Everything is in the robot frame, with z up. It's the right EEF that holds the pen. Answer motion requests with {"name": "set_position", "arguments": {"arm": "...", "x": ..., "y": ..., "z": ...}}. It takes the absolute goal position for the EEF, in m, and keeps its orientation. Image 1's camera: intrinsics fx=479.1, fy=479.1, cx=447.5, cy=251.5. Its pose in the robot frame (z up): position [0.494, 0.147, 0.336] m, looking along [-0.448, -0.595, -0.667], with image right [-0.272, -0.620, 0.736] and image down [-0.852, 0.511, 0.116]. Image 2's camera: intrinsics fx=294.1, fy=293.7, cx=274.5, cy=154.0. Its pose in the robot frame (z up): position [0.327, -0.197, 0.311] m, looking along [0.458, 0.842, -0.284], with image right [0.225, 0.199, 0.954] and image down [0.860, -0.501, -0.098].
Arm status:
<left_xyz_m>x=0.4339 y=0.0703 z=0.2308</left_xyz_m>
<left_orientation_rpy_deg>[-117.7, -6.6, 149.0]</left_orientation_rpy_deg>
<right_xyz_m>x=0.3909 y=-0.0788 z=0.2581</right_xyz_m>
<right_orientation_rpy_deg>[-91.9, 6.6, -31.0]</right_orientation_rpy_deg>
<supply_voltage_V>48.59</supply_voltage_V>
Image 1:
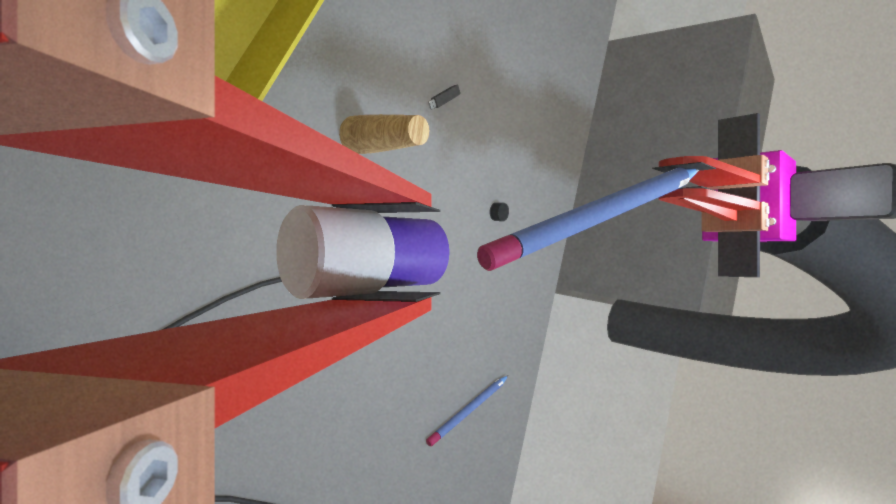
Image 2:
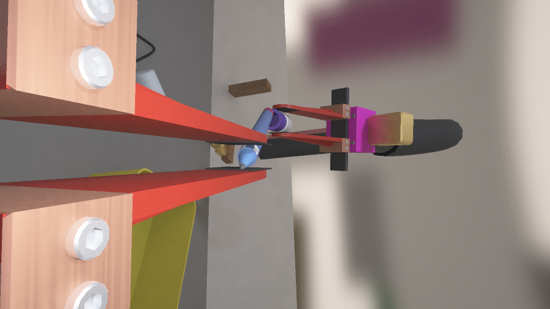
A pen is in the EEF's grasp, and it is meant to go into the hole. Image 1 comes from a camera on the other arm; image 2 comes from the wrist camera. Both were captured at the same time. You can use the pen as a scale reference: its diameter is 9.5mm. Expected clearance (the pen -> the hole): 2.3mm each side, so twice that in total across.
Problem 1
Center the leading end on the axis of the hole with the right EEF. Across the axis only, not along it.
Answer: {"name": "set_position", "arguments": {"arm": "right", "x": 0.3926, "y": -0.0800, "z": 0.2545}}
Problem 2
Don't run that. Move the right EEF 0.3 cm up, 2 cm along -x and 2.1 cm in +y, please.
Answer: {"name": "set_position", "arguments": {"arm": "right", "x": 0.3709, "y": -0.0578, "z": 0.2611}}
